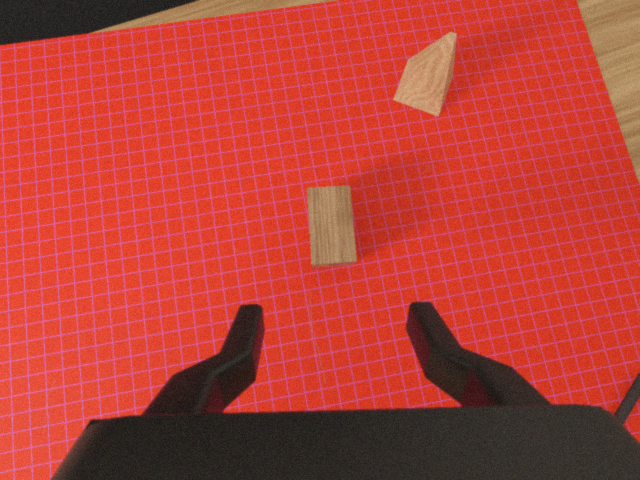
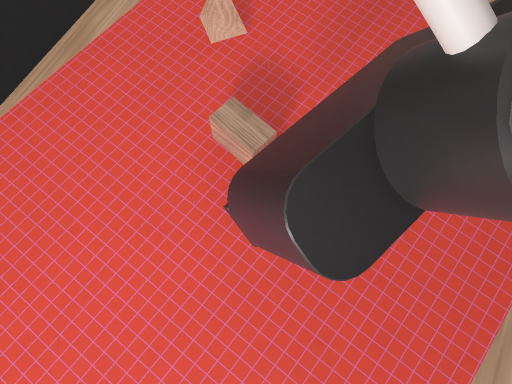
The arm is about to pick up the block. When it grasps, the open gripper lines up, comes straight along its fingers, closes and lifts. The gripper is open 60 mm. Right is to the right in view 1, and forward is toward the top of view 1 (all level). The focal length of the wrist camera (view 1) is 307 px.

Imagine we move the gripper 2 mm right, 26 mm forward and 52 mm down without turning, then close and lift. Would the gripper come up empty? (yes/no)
no

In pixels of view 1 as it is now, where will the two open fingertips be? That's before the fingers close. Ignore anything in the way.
[281, 265] and [381, 263]

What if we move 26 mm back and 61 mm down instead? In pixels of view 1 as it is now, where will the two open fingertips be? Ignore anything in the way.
[278, 354] and [378, 352]

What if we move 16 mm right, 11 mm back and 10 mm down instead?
[302, 342] and [436, 339]
